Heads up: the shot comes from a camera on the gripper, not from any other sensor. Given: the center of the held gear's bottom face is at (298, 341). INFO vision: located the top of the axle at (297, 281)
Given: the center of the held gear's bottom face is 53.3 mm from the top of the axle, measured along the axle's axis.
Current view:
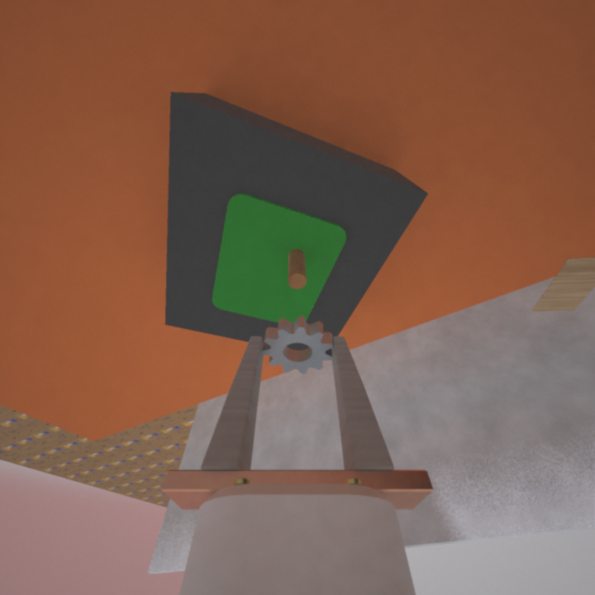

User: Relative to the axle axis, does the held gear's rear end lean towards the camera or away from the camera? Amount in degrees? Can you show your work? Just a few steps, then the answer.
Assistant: If it were straight, the held gear would be seen about 48° from end-on
It's seen about 48° from end-on
Its rear end leans 48 - 48 = 0°
Answer: 0°

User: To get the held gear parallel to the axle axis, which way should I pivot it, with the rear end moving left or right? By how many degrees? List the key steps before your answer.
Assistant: Leading end at (298, 341)
10 mm back along its center line: (297, 355)
If it were straight, that would be at (298, 355)
The difference has a component of 0.9 px left
At about 1.85 px/mm, that's 0.9 / 1.85 = 0.5 mm
Its rear end leans asin(0.5 / 10) = 3° that way, so its leading end points right
Answer: Right, 3°

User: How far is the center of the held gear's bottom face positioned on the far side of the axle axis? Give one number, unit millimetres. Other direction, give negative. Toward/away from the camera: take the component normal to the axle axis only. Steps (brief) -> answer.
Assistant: Leading end at (298, 341), axle at (297, 281)
Gap along the axis ≈ 53.3 mm
Pushed straight on, it lands at (296, 286)
Its miss has a component of 5.0 px away from the camera
Scale that way ≈ 1.12 px/mm
Offset = 5.0 / 1.12 = 4.5 mm
Answer: +4.5

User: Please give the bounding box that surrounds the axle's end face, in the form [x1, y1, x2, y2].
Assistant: [288, 273, 306, 288]

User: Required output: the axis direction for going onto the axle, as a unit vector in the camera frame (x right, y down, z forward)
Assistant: [-0.02, -0.62, 0.78]

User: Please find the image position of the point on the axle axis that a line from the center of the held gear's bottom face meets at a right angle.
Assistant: (298, 335)
